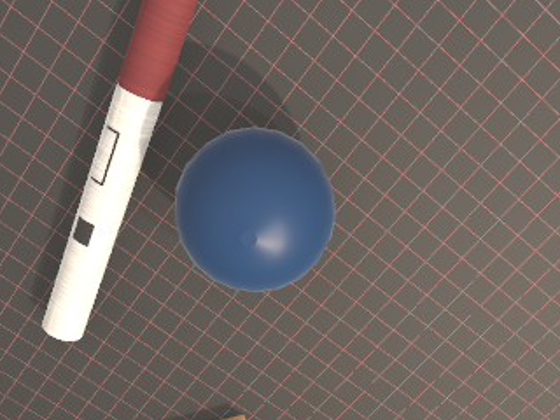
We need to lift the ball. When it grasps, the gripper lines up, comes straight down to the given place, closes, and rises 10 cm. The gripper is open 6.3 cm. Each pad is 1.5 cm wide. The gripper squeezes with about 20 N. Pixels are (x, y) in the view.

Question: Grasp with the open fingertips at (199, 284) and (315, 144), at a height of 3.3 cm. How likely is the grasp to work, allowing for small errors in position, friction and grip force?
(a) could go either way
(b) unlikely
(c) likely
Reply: c
